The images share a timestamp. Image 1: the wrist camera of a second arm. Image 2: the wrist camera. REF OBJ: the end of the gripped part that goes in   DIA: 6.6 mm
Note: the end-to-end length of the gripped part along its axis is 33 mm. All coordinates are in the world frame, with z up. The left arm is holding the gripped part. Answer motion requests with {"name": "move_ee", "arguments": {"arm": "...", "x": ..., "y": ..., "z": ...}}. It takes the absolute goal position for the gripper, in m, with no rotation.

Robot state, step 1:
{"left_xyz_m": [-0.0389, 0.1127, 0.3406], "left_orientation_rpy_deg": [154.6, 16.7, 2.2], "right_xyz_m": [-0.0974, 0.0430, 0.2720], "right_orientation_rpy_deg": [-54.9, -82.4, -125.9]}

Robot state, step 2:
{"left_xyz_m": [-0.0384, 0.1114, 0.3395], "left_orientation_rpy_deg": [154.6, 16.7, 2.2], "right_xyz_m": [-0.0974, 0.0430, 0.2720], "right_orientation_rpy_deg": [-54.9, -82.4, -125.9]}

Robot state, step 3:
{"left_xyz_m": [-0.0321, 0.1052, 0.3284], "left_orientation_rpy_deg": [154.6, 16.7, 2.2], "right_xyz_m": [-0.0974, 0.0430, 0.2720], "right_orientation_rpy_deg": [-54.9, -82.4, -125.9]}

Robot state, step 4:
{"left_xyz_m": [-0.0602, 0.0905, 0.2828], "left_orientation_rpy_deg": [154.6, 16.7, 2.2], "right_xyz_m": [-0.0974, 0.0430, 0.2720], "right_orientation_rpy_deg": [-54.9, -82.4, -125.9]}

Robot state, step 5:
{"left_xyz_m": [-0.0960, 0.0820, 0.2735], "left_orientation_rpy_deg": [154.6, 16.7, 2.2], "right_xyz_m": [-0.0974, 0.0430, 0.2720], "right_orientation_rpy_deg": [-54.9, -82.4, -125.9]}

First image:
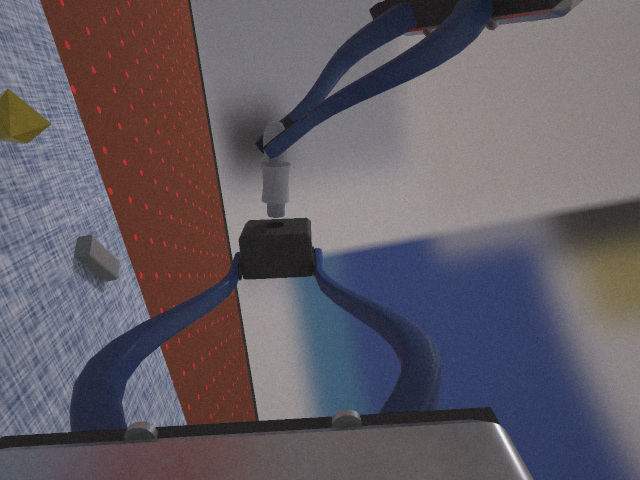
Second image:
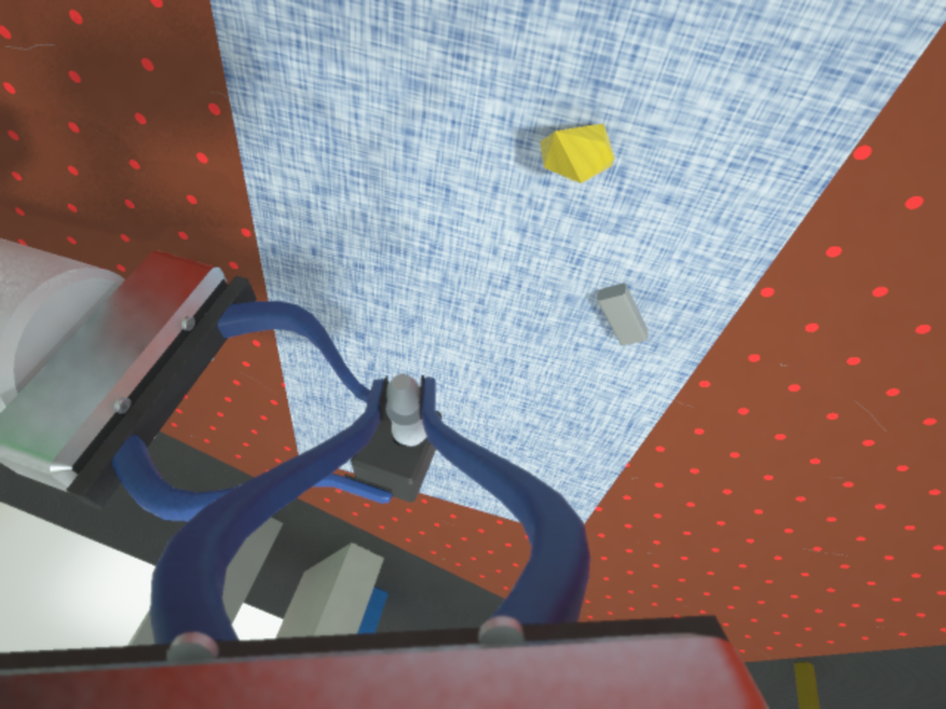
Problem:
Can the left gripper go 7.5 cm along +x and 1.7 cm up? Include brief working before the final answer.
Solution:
Now at [-0.0960, 0.0820, 0.2735]
Move by [0.0750, 0.0000, 0.0170]
x: -0.0960 + 0.0750 = -0.0210
y: 0.0820 + 0.0000 = 0.0820
z: 0.2735 + 0.0170 = 0.2905
Answer: {"name": "move_ee", "arguments": {"arm": "left", "x": -0.0210, "y": 0.0820, "z": 0.2905}}
